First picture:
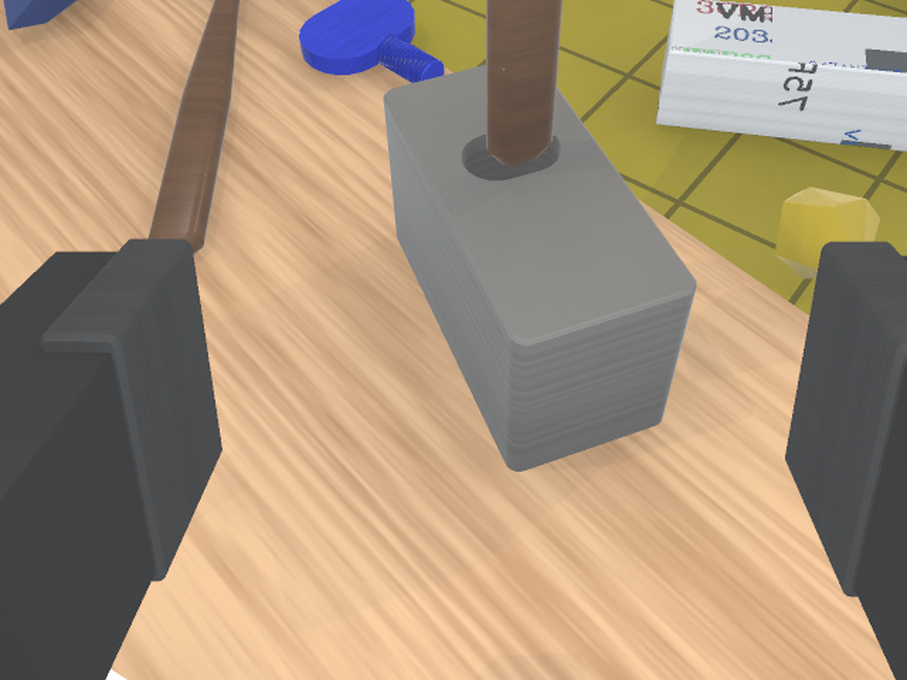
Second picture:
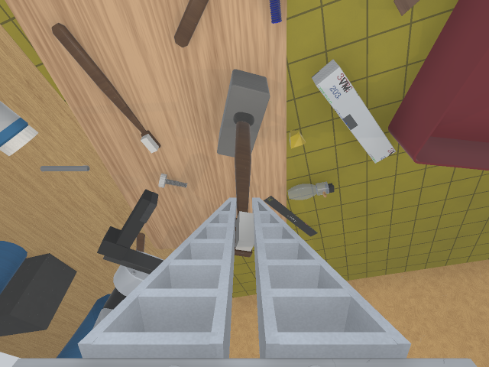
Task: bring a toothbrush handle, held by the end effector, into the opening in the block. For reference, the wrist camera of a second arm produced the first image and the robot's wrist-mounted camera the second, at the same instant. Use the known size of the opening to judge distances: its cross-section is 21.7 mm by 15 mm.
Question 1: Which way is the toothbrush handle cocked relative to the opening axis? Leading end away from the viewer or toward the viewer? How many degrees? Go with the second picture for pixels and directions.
0°
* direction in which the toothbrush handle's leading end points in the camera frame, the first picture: [0.03, 0.61, 0.79]
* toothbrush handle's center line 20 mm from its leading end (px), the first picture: (521, 76)
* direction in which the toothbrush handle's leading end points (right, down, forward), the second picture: [0.00, -0.67, 0.74]
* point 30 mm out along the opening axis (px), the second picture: (243, 135)
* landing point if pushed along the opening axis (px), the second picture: (243, 122)
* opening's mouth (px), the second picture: (243, 119)
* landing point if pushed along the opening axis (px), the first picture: (518, 162)

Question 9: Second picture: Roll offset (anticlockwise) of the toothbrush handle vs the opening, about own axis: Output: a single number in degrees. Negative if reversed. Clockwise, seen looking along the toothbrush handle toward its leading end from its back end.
0

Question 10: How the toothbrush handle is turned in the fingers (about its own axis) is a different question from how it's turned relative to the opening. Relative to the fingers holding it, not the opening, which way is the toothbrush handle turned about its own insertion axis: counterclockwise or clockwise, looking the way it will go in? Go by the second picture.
Clockwise

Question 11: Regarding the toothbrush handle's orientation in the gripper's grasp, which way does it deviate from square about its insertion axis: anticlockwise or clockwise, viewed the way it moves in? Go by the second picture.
Clockwise
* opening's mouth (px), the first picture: (511, 152)
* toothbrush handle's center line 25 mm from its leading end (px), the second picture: (243, 136)
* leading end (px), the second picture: (243, 123)

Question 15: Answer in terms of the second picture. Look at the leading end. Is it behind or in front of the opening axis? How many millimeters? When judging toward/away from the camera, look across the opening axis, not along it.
3 mm behind

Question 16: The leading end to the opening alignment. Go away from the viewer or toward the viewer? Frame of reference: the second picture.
toward
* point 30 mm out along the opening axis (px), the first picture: (515, 29)
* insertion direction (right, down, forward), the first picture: [0.03, 0.62, 0.79]
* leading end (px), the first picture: (519, 156)

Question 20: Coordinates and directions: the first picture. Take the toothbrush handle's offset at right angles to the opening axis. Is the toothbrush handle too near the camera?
Yes

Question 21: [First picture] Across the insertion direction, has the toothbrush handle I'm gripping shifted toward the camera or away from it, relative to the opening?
It has shifted toward the camera.

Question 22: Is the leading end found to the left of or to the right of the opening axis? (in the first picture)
right

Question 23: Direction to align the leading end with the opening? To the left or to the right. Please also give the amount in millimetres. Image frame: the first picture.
2 mm left
